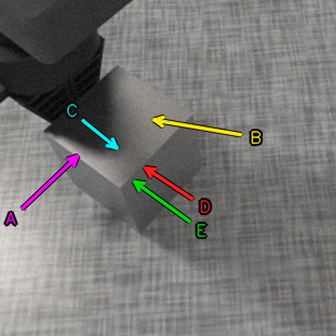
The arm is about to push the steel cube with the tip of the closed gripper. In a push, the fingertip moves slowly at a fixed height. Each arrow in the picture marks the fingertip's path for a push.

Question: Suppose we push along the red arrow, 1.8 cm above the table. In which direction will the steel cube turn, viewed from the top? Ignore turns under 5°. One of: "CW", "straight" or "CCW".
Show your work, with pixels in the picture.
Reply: The push goes from (192, 198) to (145, 168).
In the picture, it goes mostly left.
The center of mass is at (128, 150). Projected to the push's height, it's at (132, 160).
The push's line passes through the center of mass.
Pushing left, through the center of mass, slides it with almost no turn.
Answer: straight
